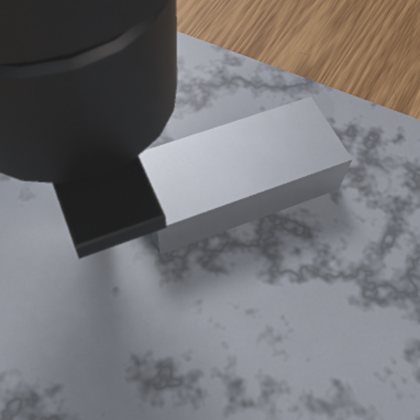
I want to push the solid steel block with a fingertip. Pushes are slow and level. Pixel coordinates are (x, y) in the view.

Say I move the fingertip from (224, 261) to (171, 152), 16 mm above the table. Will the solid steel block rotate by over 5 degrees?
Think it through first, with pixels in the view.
In the view, it goes mostly up.
The center of mass is at (237, 173). Projected to the push's height, it's at (238, 165).
The push's line passes left of the center of mass.
Pushing up, left of the center of mass, turns it clockwise.
Answer: Yes.
